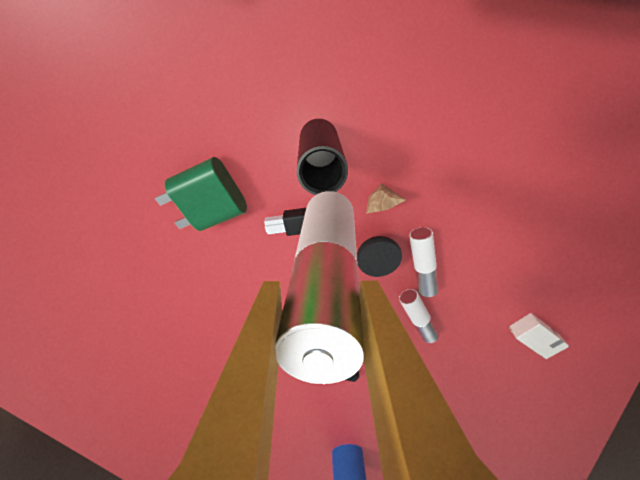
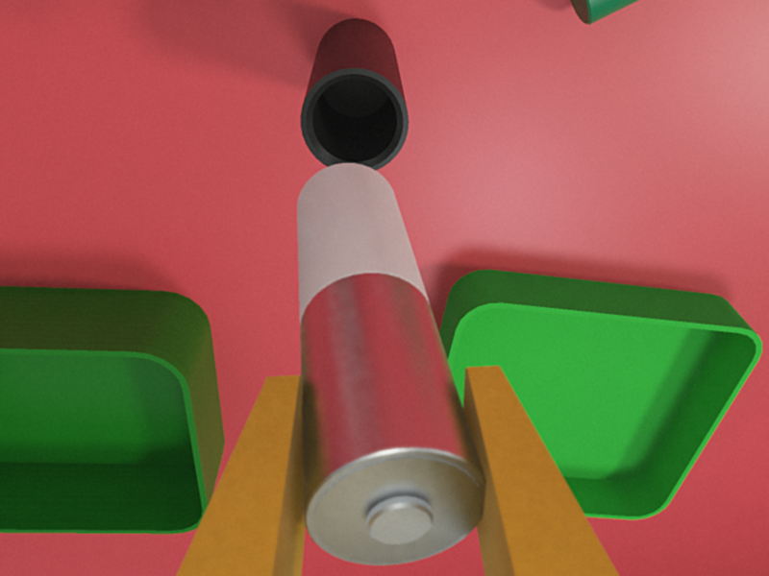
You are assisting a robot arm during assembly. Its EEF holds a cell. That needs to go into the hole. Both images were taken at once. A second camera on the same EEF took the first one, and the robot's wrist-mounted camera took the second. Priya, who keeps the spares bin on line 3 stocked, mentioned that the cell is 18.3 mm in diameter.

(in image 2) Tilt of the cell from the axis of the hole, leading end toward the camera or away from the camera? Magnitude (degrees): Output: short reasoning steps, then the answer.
If it were straight, the cell would be seen about 26° from end-on
It's seen about 27° from end-on
Its back end leans 27 - 26 = 1° away from the camera, so its leading end points toward the camera
Answer: Toward, 1°
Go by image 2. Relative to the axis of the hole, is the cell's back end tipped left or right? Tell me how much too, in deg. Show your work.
Leading end at (346, 208)
50 mm back along its center line: (380, 403)
If it were straight, that would be at (338, 398)
The difference has a component of 41.9 px right
At about 8.57 px/mm, that's 41.9 / 8.57 = 4.9 mm
Its back end leans asin(4.9 / 50) = 6° that way, so its leading end points left
Answer: Right, 6°
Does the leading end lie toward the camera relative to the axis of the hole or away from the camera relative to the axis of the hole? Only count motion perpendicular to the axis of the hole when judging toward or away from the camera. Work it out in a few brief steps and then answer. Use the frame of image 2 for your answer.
Image 2: leading end at (346, 208), hole at (354, 123)
Image 1: leading end at (329, 213), hole at (322, 172)
Let g be the gap along the axis, d the offset away from image 2's camera, and s the offset to the right in image 2
s ≈ -1.0 mm
In image 2 it looks 15.2 mm out along the axis: 0.31 g + 0.95 d + 0.01 s = 15.2
In image 1 it looks 15.6 mm out along the axis: 0.35 g - 0.91 d - 0.21 s = 15.6
Solving: g = 46.3 mm, d = 0.9 mm
Answer: Away
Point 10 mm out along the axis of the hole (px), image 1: (323, 179)
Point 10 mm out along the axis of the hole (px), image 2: (354, 137)
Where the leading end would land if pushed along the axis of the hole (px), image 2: (350, 127)
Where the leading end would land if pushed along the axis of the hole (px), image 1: (324, 170)
